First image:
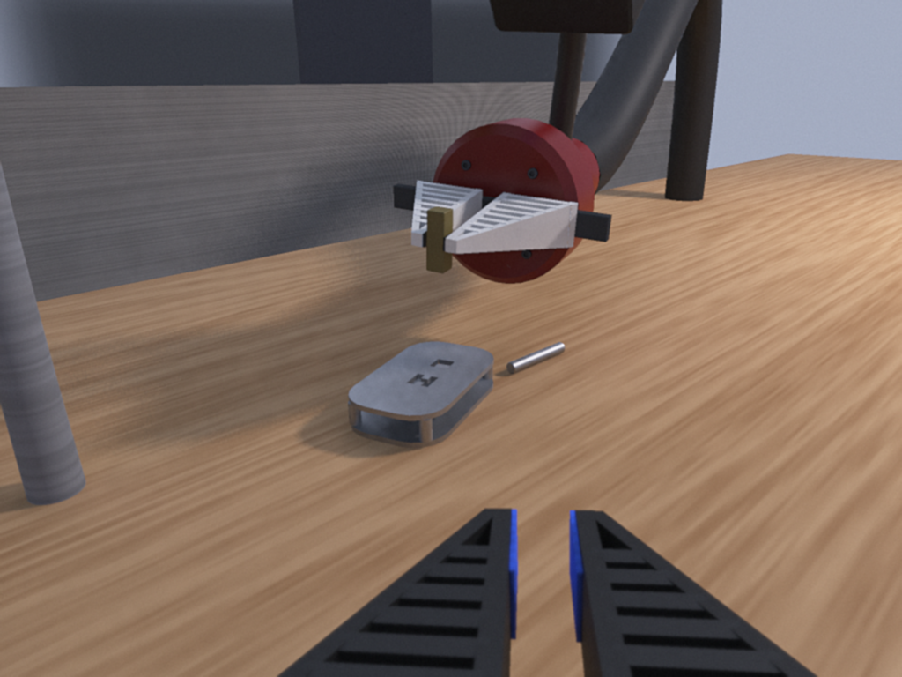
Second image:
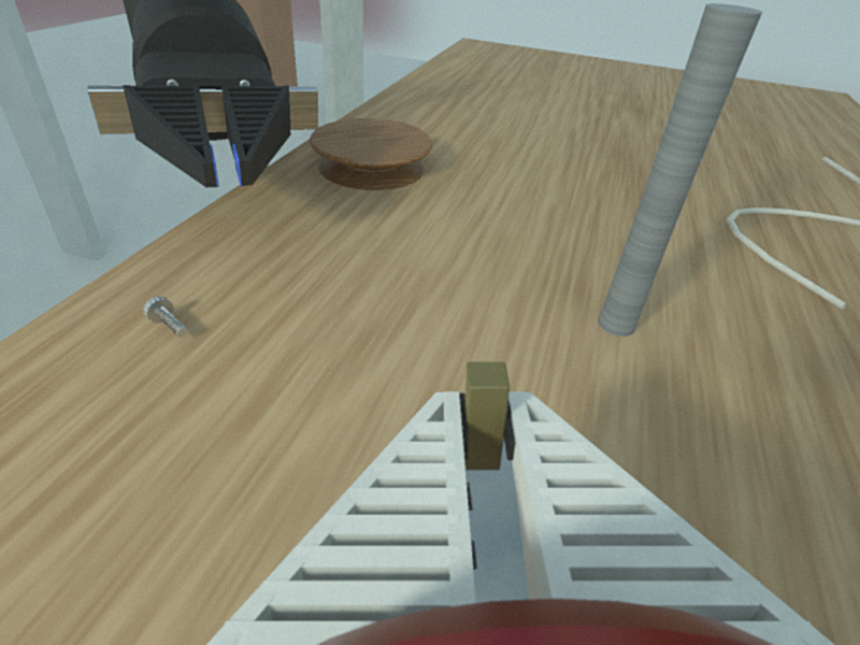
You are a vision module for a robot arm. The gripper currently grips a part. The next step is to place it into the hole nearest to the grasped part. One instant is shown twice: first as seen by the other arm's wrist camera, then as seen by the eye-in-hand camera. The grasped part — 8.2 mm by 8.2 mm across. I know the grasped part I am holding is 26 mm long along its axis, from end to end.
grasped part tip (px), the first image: x=439, y=269
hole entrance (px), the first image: x=442, y=363
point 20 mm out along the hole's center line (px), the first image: x=441, y=321
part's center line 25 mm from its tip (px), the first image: x=440, y=210
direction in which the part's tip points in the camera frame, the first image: [-0.02, 0.90, 0.44]
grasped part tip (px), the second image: x=480, y=456
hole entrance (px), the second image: x=461, y=554
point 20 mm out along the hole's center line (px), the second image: x=469, y=515
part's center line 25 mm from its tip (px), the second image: x=487, y=375
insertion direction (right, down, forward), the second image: [-0.07, 0.78, 0.63]
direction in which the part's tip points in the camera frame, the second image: [0.00, 0.81, 0.58]
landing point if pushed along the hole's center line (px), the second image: x=461, y=551
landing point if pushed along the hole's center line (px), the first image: x=441, y=364

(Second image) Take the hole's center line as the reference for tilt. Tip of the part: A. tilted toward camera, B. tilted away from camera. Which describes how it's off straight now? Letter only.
A

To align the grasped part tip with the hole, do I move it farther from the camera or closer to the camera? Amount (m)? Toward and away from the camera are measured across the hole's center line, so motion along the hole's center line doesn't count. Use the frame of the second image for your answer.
closer, 0.001 m

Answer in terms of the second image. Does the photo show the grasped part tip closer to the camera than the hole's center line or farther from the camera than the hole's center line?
farther

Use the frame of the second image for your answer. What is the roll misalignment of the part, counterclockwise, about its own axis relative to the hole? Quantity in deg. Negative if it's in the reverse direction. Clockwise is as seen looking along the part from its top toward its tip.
-3

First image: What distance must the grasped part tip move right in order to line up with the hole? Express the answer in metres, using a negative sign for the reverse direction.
0.000

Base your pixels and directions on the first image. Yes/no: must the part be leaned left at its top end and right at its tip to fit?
yes
